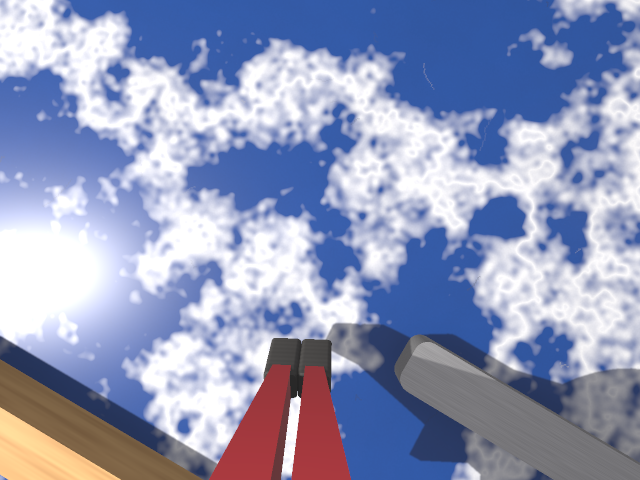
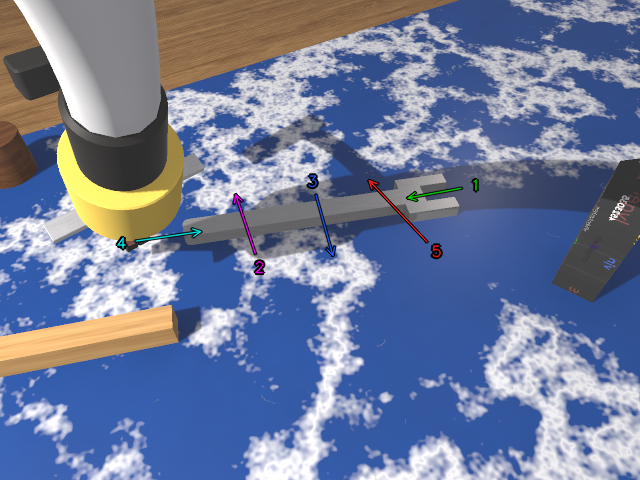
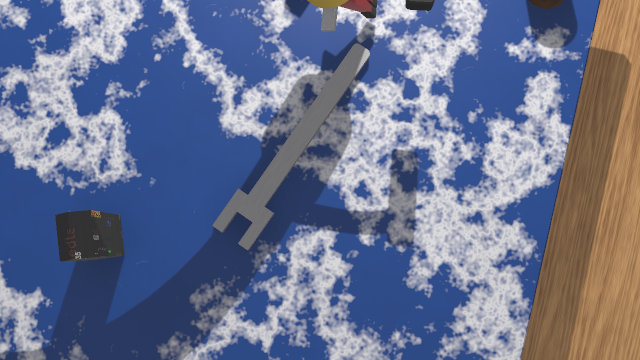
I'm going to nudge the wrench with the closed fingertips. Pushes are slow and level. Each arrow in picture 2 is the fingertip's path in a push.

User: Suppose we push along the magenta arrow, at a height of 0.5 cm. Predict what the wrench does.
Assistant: It slides, and turns clockwise by about 25° (seen from above).
